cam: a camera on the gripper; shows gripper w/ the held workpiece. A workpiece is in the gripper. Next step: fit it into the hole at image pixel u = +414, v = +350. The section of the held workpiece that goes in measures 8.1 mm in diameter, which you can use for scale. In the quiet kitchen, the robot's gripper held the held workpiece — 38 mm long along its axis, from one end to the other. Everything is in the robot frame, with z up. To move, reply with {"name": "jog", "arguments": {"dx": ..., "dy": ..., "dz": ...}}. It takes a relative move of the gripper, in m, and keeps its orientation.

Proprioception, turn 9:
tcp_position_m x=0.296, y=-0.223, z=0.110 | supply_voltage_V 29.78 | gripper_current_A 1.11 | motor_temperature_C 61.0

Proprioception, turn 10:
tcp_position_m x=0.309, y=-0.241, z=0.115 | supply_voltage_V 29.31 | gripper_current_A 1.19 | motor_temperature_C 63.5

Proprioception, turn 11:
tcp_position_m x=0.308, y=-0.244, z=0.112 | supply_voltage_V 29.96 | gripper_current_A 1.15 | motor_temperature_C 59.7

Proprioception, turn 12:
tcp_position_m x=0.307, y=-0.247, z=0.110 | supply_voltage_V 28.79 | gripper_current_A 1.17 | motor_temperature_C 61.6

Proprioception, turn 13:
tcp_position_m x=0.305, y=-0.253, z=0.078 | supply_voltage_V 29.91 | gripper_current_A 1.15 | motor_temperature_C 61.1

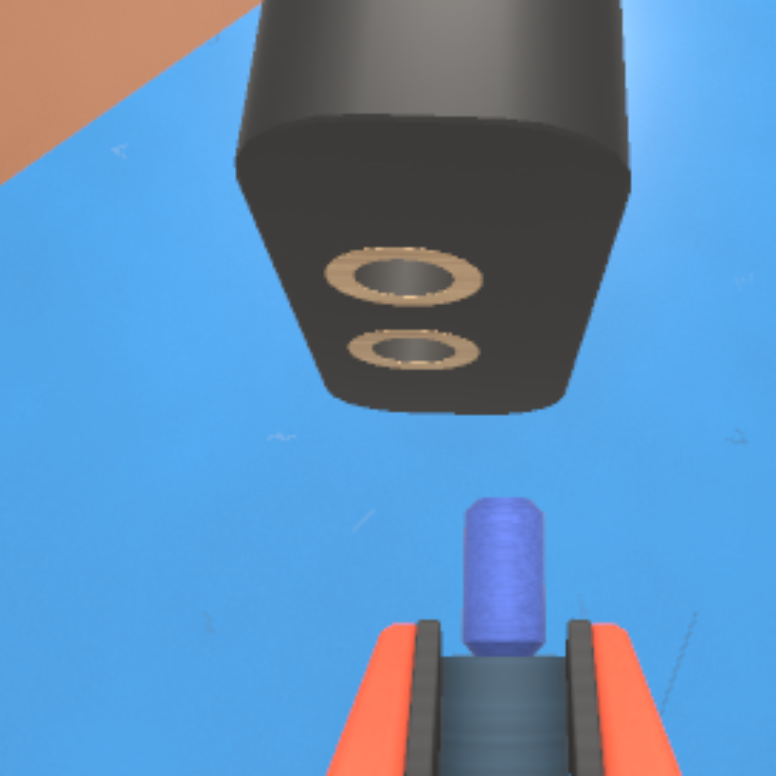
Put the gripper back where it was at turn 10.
{"name": "jog", "arguments": {"dx": 0.004, "dy": 0.012, "dz": 0.037}}
